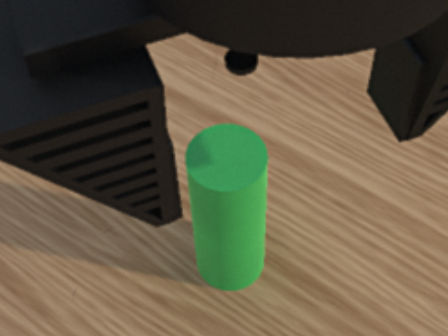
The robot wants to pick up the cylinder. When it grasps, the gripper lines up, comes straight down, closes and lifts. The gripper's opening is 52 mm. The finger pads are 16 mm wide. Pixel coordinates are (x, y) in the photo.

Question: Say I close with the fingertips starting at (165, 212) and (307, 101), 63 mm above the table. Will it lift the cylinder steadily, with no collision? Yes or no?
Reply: No
